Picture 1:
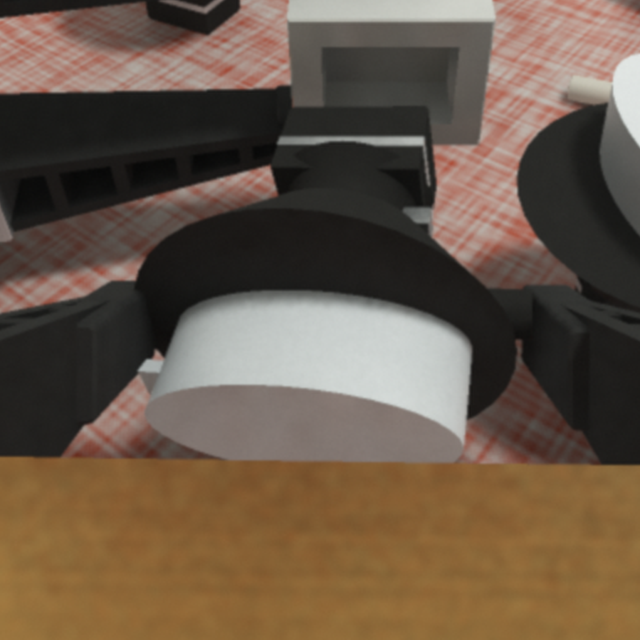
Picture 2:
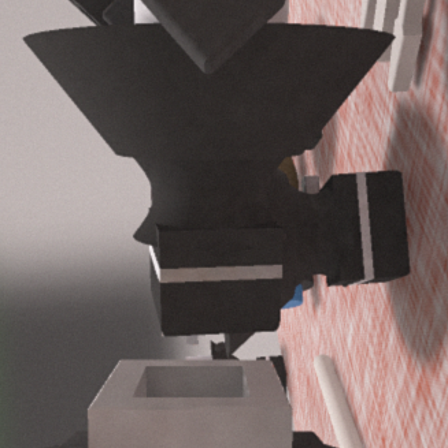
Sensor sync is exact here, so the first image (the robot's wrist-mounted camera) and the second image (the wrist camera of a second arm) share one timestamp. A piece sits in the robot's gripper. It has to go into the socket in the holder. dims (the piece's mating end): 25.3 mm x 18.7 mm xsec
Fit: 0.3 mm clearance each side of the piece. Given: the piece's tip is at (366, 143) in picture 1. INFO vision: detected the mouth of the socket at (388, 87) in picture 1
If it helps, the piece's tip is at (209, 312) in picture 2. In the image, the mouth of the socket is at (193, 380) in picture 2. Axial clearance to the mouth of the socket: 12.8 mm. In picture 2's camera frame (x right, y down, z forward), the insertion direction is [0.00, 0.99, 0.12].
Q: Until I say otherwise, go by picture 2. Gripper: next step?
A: Swing the piece's rear end 9° away from the camera, pivoting on its tip. Roll it 8° clockwise, as seen from its rear end. Move the piece 3 mm left and 4 mm away from the camera. Then guide it straight in.
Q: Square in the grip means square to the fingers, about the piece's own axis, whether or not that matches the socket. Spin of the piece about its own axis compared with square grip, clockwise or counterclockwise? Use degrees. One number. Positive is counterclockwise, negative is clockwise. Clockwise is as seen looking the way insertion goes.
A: 8
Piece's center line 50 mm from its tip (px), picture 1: (311, 373)
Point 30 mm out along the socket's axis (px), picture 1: (392, 199)
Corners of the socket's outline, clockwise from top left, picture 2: (146, 365), (243, 365), (250, 397), (132, 397)
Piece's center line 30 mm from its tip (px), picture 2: (209, 134)
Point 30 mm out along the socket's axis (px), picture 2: (192, 212)
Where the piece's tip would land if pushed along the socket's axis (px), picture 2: (209, 385)
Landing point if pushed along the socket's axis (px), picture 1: (365, 98)
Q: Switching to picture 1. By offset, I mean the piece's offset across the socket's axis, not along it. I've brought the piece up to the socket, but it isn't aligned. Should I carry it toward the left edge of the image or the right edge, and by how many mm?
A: The right edge, 5 mm
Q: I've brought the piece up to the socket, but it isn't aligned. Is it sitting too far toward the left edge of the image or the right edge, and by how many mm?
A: The left edge, 5 mm
